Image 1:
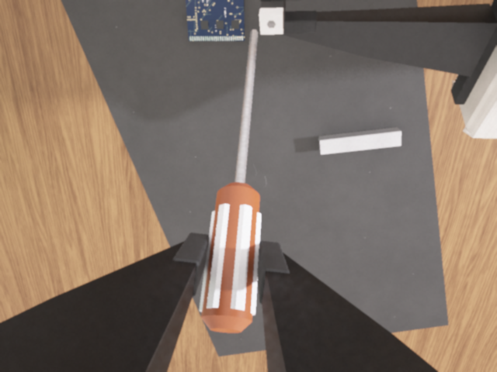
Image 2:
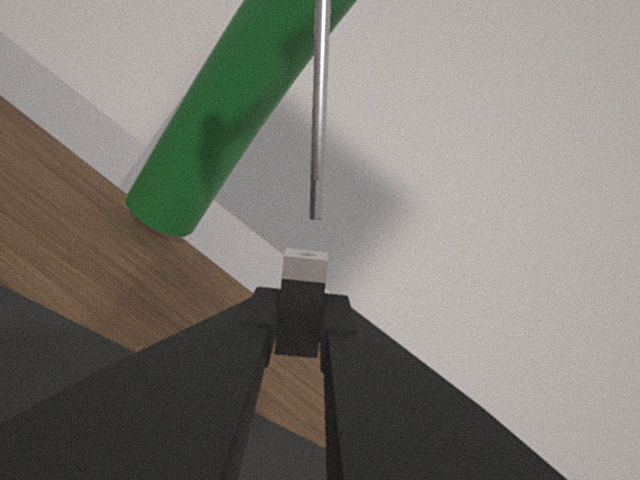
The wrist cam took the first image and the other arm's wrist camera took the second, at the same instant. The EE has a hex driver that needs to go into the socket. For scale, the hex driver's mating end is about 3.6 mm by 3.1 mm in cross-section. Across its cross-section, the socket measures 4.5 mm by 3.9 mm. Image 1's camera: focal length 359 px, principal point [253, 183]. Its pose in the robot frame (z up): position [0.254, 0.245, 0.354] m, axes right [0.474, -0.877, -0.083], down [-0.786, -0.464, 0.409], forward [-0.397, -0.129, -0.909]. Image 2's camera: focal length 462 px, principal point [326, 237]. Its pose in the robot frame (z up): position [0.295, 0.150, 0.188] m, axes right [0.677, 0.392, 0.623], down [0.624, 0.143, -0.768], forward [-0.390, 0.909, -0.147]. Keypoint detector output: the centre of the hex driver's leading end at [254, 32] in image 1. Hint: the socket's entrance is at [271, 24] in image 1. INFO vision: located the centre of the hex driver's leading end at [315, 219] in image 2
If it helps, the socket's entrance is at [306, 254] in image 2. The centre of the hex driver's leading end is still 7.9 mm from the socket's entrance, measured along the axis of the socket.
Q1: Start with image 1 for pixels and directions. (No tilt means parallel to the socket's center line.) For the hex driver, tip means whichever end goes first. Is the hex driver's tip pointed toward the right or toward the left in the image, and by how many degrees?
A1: Toward the left, 3°
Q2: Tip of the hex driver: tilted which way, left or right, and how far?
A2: 3° to the left
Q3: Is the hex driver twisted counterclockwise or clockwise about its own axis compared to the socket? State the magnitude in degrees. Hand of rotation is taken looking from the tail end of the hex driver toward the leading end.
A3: Can't tell exactly from this view: somewhere between 25 degrees clockwise and 7 degrees counterclockwise. A closer look or another angle would help.
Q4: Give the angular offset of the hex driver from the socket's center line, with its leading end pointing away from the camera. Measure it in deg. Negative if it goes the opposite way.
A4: -4
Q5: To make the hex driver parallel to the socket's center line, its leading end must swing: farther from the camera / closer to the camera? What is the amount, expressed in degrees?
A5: Farther, 4 degrees
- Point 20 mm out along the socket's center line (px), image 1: [267, 50]
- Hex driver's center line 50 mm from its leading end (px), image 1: [246, 115]
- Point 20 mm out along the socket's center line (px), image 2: [315, 171]
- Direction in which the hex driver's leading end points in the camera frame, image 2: [-0.04, 0.98, 0.17]
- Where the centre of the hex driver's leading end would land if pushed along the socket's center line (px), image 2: [312, 249]
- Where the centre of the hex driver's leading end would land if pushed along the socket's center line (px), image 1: [255, 22]
